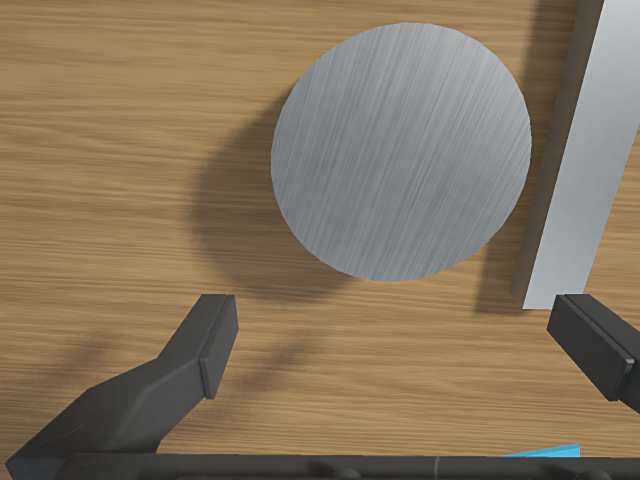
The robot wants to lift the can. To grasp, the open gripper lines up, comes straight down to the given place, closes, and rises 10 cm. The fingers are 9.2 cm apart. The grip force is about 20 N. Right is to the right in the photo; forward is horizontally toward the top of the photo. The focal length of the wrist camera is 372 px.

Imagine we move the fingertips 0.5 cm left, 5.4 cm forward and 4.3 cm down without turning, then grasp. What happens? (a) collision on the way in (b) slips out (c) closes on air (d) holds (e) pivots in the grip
a

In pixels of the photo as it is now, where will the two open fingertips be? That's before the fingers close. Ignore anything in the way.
(235, 107) and (503, 104)

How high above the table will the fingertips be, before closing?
2.2 cm
